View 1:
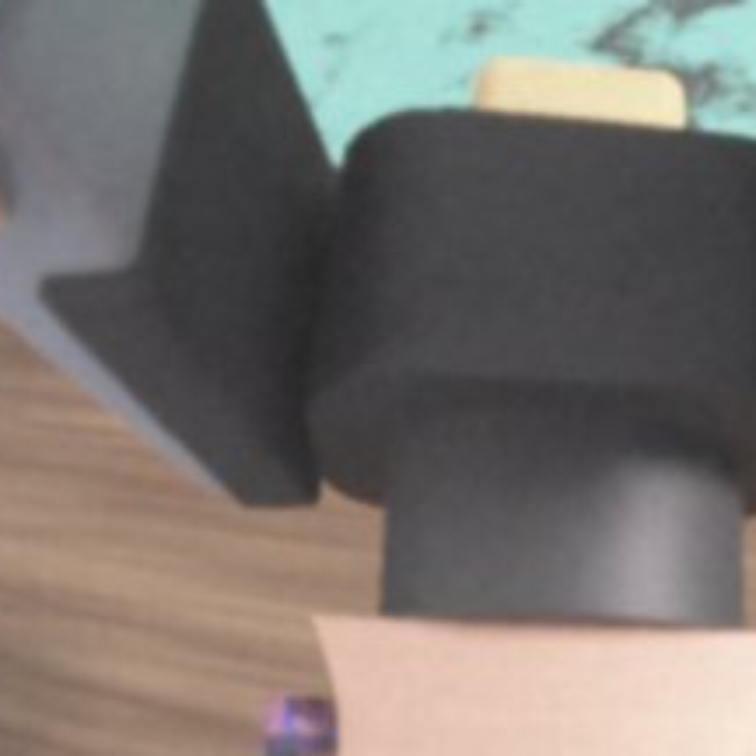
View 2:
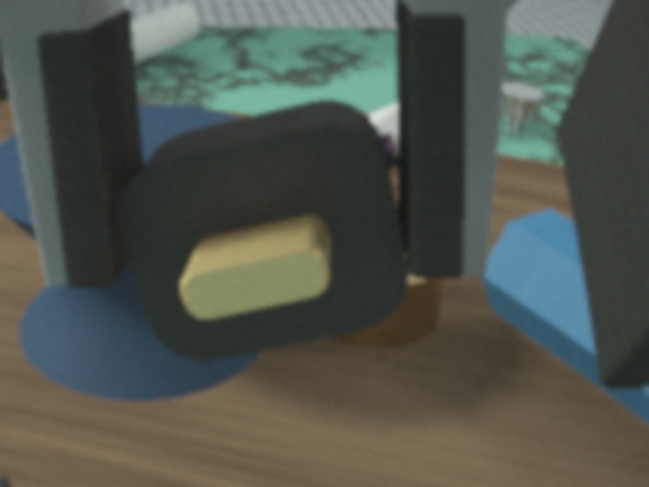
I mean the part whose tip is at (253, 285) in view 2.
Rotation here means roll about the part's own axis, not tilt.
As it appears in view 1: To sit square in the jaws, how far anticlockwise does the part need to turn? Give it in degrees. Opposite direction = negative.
12

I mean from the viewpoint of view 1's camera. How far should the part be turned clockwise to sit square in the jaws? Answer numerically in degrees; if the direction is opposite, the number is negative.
-12

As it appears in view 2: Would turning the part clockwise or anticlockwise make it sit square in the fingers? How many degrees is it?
12° clockwise
